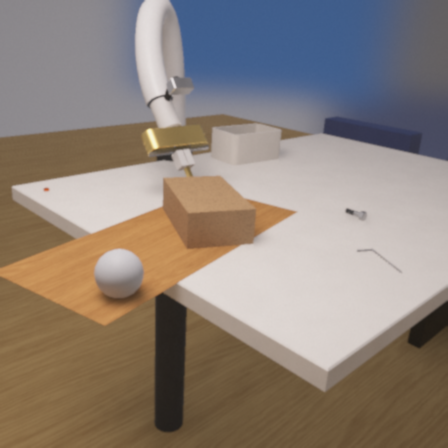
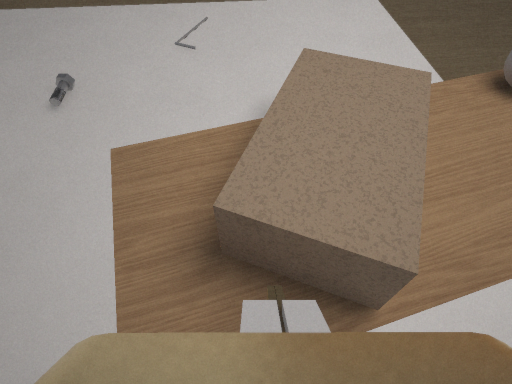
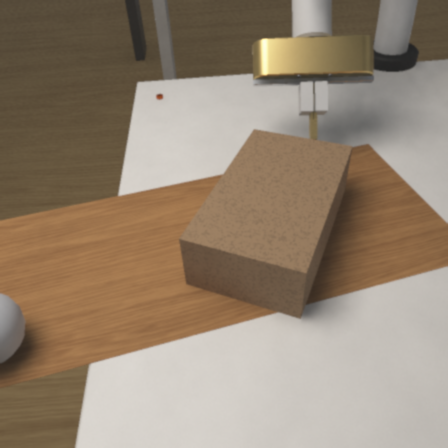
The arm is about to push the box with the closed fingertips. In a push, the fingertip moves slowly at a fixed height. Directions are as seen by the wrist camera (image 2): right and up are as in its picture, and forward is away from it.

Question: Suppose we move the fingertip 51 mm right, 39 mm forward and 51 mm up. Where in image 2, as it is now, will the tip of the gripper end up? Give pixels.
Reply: [350, 195]

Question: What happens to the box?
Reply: It slides, and turns counterclockwise by about 10° (seen from above).

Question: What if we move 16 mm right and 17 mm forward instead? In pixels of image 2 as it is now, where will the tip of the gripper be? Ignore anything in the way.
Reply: [300, 284]

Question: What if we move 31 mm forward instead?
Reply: [271, 277]

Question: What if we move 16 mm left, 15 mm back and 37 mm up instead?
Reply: [242, 225]
